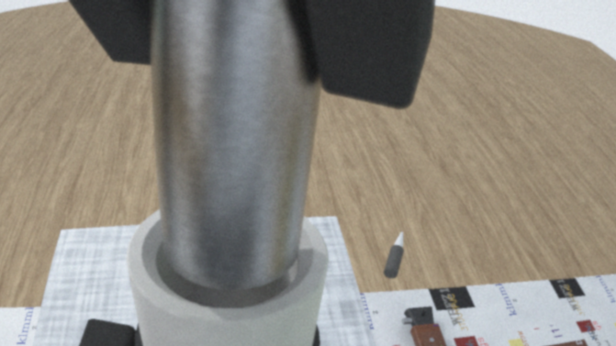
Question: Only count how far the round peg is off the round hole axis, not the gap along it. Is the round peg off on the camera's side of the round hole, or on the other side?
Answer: the camera's side

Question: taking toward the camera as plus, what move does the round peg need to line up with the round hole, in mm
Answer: -2 mm

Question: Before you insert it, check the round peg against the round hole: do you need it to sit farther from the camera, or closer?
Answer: Farther
